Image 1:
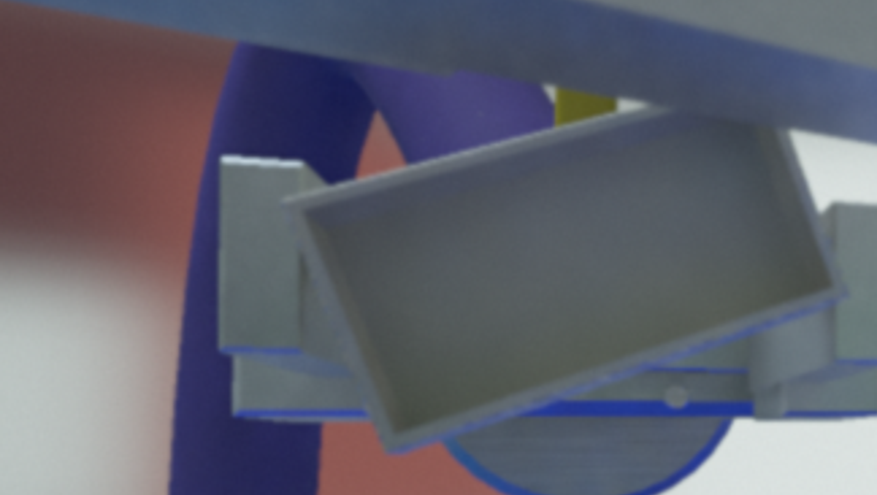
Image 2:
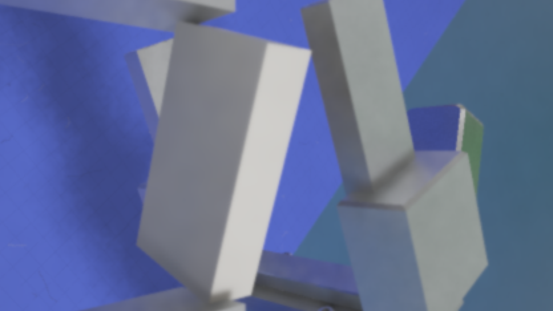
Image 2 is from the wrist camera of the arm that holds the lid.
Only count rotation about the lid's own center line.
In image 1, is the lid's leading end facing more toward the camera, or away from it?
toward
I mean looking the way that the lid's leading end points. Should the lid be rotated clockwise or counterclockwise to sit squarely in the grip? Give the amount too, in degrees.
counterclockwise, 21°
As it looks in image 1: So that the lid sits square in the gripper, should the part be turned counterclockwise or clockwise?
clockwise
